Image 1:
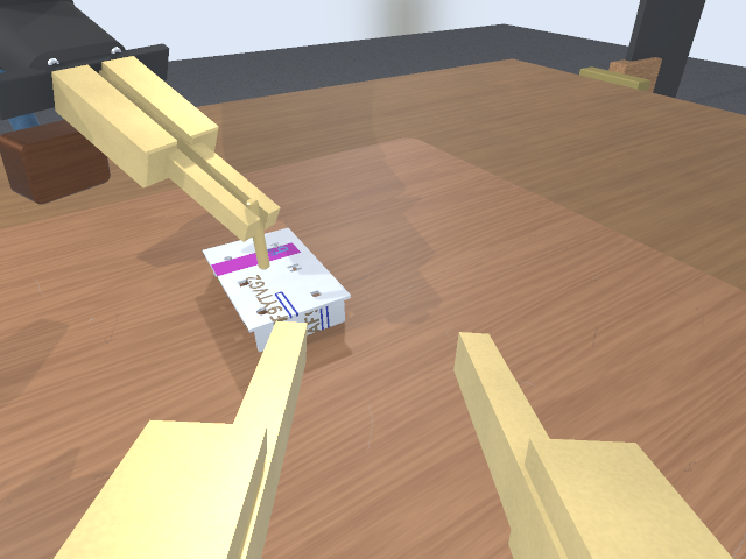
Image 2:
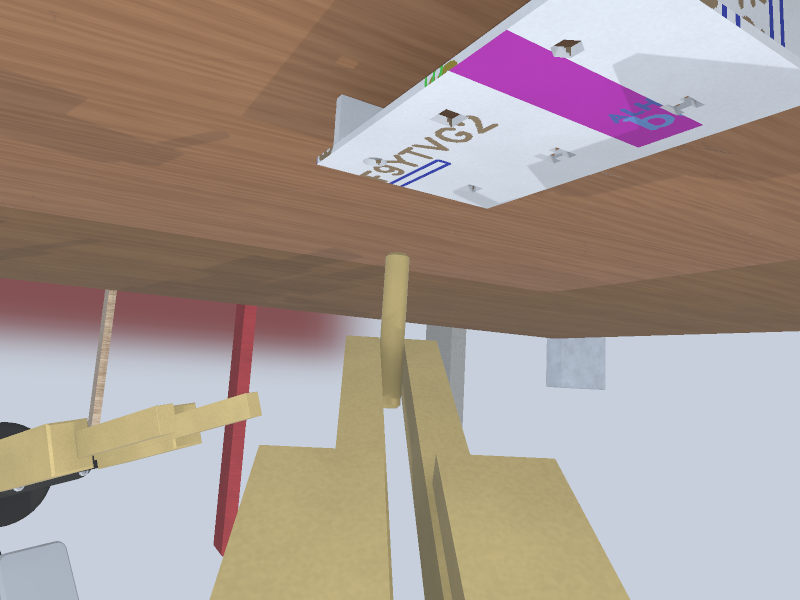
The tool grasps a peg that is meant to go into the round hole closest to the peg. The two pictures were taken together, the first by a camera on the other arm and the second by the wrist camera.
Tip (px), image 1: (264, 267)
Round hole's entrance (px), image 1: (262, 311)
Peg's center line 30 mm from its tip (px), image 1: (254, 215)
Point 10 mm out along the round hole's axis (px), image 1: (259, 296)
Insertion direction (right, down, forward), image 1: [0.00, 0.82, 0.57]
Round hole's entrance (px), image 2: (374, 162)
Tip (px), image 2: (398, 254)
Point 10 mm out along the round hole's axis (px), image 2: (372, 199)
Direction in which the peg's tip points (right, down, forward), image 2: [0.07, -0.98, 0.16]
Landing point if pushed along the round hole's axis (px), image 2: (403, 163)
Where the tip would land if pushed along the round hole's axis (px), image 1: (270, 303)
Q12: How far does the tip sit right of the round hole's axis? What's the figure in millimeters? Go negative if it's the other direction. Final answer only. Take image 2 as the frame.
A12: 7.3
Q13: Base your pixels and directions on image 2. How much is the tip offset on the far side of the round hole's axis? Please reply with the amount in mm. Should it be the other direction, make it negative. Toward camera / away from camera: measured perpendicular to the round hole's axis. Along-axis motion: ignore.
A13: -0.5
